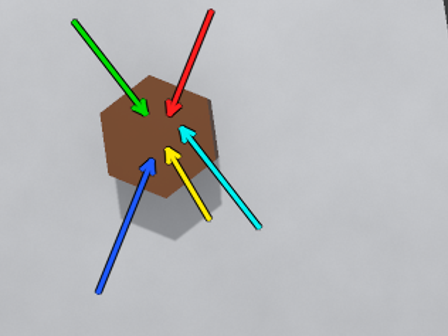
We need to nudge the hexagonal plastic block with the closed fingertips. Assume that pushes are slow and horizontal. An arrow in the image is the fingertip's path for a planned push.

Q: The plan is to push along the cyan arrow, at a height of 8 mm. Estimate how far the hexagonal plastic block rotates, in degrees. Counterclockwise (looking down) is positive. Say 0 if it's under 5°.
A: 36

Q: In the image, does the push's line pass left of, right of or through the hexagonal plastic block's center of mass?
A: Right of it

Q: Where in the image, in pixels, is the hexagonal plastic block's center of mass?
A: [161, 136]

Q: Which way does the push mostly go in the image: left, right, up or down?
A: up

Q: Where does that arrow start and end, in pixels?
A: From [258, 227] to [182, 128]
